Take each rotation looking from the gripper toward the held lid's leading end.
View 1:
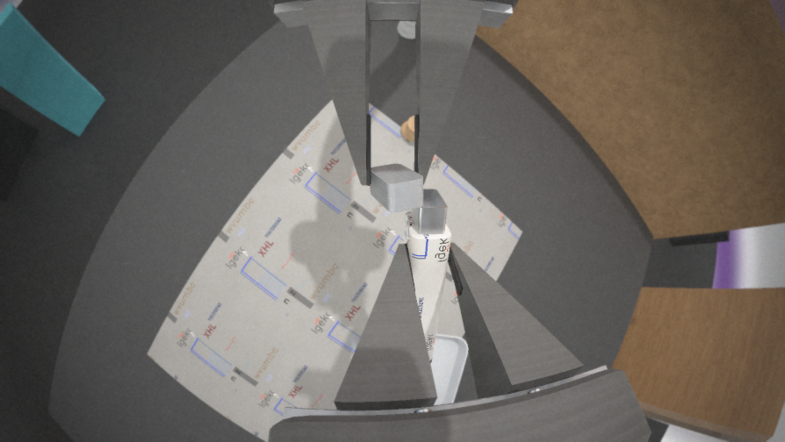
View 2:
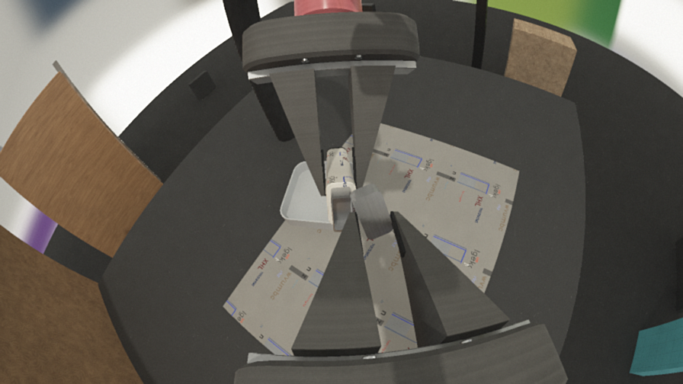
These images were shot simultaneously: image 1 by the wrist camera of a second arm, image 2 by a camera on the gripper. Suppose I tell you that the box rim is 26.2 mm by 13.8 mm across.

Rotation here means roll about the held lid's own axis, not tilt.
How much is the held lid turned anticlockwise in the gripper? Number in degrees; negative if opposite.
23
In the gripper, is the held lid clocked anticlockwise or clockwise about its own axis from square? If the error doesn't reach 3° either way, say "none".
Anticlockwise
